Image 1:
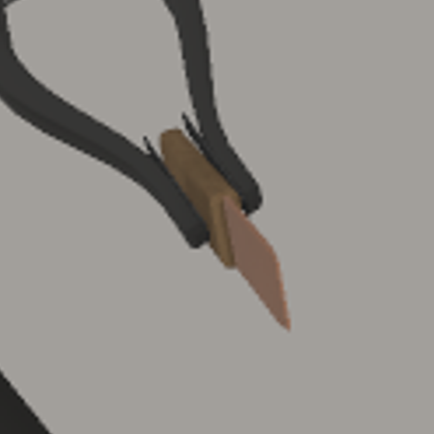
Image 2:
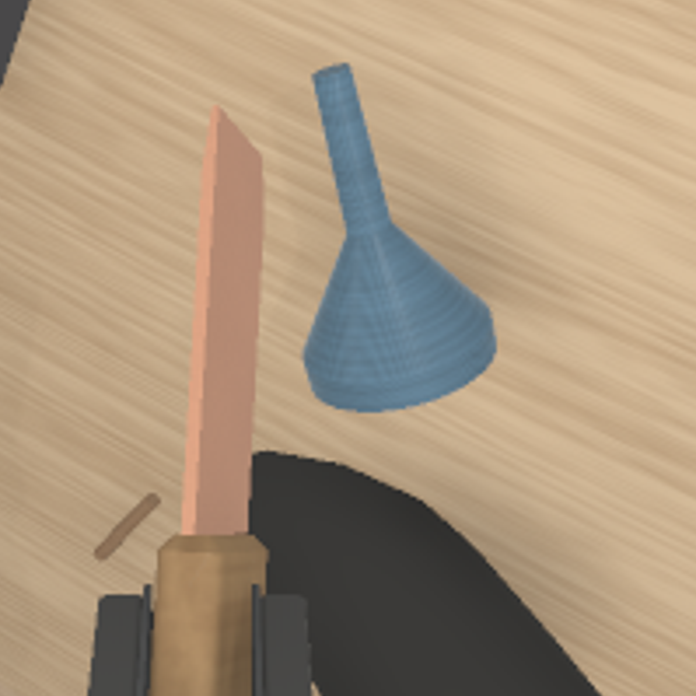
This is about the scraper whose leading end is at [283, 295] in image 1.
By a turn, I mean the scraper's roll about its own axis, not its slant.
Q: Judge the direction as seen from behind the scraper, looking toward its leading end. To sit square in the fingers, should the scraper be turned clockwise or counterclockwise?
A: Clockwise
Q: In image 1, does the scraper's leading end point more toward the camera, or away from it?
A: Toward
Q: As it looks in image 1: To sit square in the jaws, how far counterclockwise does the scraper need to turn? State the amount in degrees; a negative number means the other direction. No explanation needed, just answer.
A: 18
